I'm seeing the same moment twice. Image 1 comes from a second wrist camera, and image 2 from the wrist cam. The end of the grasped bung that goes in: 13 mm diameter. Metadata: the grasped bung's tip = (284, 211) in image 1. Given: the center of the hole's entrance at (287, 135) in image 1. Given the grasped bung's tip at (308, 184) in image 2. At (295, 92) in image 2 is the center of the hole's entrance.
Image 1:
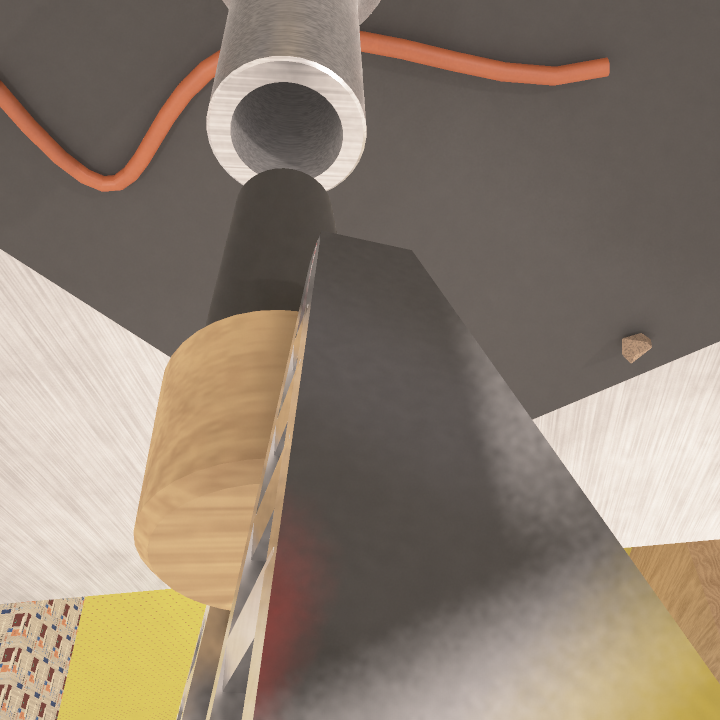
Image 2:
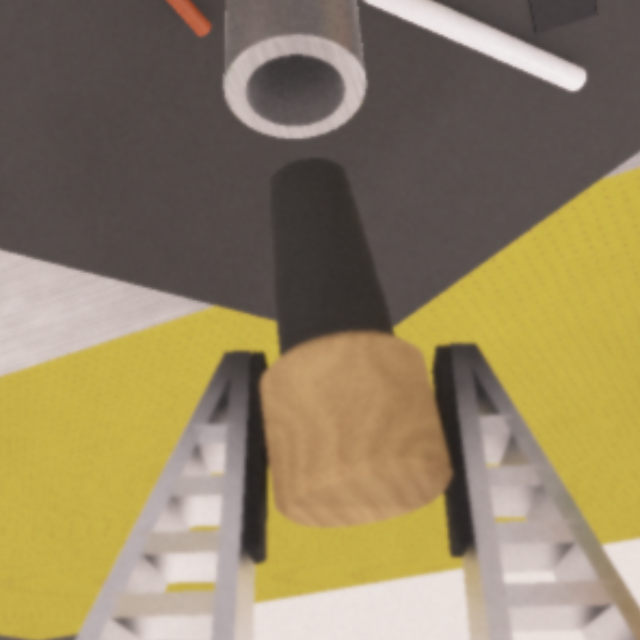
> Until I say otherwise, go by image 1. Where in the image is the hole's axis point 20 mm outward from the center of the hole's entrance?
(280, 240)

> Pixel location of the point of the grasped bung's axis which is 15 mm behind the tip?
(282, 301)

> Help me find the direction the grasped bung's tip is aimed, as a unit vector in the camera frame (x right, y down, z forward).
[-0.07, -0.70, 0.71]

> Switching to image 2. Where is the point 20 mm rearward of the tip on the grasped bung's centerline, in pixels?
(332, 320)

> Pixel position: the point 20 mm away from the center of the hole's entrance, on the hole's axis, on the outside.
(301, 207)

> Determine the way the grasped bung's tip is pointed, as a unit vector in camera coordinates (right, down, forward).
[-0.15, -0.83, 0.54]

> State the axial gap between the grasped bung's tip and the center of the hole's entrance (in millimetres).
16.4

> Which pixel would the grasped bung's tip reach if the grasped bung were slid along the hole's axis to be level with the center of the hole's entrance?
(303, 92)

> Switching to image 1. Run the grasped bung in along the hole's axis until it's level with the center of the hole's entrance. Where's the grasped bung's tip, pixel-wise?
(289, 128)

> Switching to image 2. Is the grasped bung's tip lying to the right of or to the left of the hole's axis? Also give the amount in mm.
1.0 mm right

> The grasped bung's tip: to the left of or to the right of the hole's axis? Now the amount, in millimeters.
1.0 mm right

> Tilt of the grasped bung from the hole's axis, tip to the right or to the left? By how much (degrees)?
6° left

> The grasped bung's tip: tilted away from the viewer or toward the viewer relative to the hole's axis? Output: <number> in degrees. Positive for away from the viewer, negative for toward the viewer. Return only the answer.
0

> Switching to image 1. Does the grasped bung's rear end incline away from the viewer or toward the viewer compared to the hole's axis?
Toward

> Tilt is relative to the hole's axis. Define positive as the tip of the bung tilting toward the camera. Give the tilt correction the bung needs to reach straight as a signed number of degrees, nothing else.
5
